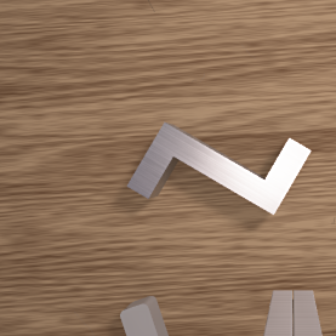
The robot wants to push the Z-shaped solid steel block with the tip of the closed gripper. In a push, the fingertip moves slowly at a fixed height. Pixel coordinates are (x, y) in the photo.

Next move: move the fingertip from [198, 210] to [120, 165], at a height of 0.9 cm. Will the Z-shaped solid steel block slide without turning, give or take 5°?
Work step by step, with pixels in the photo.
In the photo, it goes mostly left.
The center of mass is at [221, 167].
The push's line passes below the center of mass.
Pushing left, below the center of mass, turns it clockwise.
Answer: No.
